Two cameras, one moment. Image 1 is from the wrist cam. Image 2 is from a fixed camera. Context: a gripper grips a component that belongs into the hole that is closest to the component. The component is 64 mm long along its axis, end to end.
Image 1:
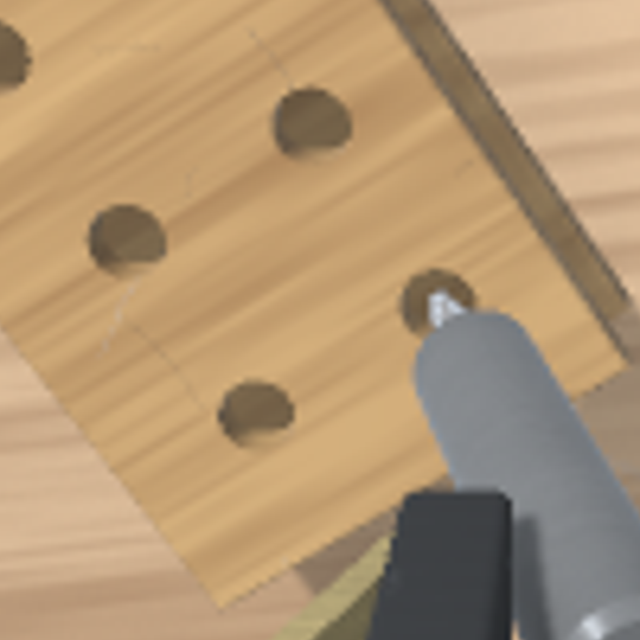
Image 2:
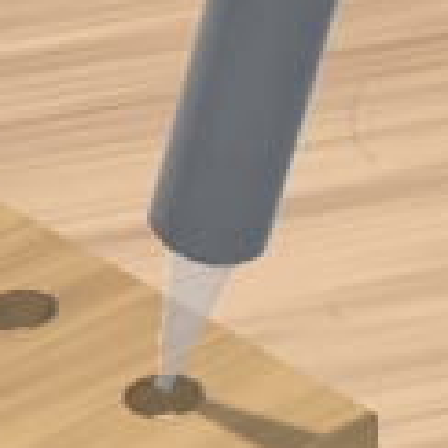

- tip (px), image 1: (438, 297)
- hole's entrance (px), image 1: (438, 306)
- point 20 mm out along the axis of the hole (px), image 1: (413, 394)
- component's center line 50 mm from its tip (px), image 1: (577, 566)
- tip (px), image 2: (163, 386)
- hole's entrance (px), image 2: (164, 395)
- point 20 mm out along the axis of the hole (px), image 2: (150, 203)
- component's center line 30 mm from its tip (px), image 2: (244, 98)
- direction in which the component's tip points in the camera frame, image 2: [-0.26, 0.81, 0.53]
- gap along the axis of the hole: 0.3 mm
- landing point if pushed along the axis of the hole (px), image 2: (163, 389)
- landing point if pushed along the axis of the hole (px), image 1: (439, 296)
